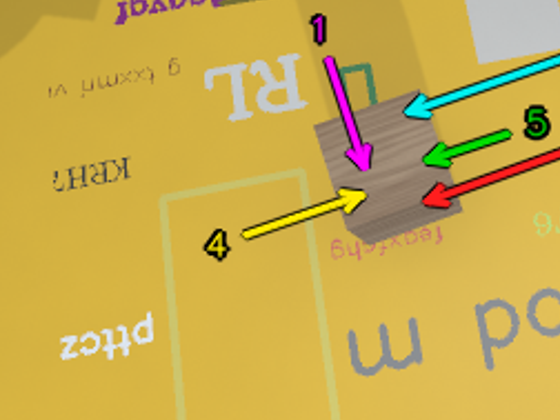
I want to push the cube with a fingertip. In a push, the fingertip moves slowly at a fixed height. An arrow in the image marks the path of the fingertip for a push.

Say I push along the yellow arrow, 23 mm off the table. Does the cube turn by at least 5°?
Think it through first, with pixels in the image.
The push goes from (245, 234) to (361, 195).
In the image, it goes mostly right.
The center of mass is at (393, 171). Projected to the push's height, it's at (388, 163).
The push's line passes below the center of mass.
Pushing right, below the center of mass, turns it counterclockwise.
Answer: Yes.
